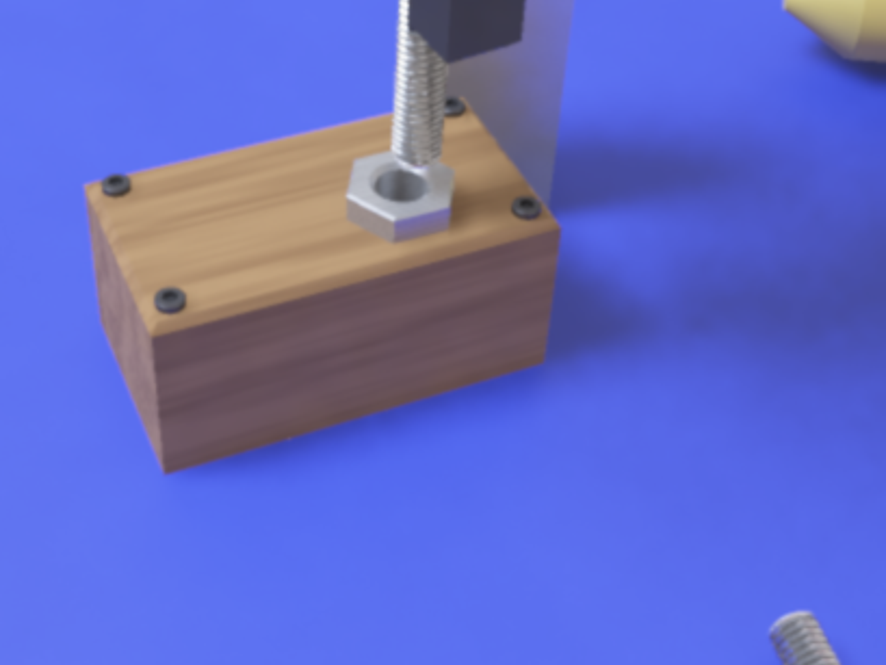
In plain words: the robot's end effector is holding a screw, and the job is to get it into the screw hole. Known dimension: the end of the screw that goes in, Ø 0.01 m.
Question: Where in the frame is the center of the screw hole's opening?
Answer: x=401, y=181

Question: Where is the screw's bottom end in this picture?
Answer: x=416, y=153

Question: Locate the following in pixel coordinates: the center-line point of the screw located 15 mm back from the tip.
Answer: x=420, y=92

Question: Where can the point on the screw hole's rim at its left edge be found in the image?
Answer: x=374, y=180

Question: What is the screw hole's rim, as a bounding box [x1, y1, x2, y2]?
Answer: [374, 164, 428, 198]

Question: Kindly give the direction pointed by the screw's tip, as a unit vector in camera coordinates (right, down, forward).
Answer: [-0.05, 0.74, 0.68]

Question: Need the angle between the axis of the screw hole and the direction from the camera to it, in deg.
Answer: 50.7°

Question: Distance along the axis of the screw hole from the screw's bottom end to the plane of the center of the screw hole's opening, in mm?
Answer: 8 mm

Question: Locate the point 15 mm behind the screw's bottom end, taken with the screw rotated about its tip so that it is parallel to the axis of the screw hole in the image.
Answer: x=420, y=91

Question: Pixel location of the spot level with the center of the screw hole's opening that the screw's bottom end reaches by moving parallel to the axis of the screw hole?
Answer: x=415, y=183

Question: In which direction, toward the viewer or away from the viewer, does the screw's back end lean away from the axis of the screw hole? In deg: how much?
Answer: toward, 1.4°

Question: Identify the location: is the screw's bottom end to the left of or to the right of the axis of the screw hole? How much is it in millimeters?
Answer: right, 3 mm

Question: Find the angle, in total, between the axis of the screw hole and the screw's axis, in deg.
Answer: 1.4°
